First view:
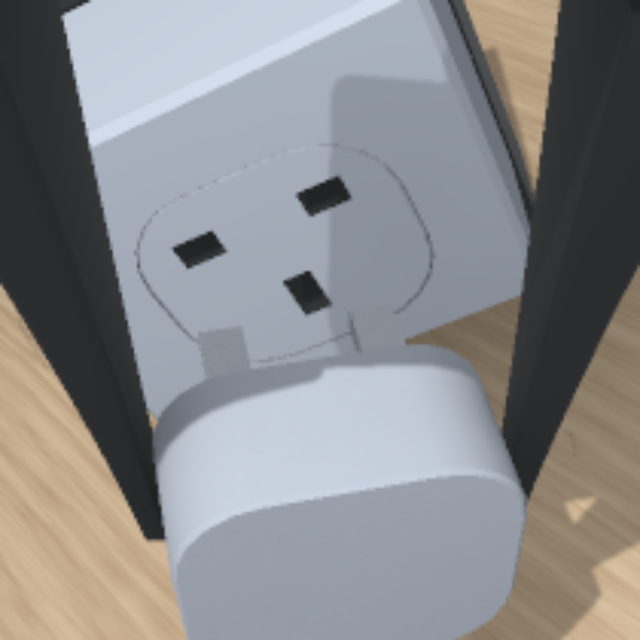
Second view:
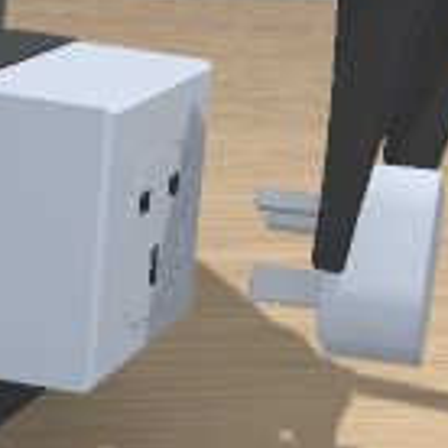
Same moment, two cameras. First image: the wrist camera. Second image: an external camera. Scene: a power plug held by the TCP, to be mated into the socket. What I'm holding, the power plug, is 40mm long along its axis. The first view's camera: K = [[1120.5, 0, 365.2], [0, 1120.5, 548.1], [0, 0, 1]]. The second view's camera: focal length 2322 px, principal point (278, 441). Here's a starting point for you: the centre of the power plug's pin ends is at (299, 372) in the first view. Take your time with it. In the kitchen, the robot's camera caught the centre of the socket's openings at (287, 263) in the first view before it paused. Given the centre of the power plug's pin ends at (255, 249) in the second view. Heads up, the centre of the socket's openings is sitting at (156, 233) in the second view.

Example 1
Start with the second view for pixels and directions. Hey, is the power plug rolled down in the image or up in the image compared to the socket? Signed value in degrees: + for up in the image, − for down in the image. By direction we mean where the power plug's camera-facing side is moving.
23
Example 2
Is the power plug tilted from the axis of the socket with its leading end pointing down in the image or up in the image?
down
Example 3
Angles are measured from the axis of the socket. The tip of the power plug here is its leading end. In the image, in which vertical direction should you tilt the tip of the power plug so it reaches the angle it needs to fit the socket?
Up
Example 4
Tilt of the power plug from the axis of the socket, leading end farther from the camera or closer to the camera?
closer
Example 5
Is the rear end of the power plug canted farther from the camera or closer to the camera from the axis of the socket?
farther
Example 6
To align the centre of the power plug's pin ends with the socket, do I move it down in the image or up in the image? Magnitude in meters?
down, 0.0001 m
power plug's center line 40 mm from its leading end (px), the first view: (354, 585)
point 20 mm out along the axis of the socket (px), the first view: (297, 354)
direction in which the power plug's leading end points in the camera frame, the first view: [-0.22, -0.79, 0.57]
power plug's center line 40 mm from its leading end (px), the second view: (431, 271)
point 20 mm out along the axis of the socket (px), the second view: (240, 246)
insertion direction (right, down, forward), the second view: [-0.96, -0.17, 0.21]
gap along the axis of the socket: 0.0236 m
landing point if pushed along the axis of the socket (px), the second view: (156, 233)
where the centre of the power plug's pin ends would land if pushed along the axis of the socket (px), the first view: (287, 263)
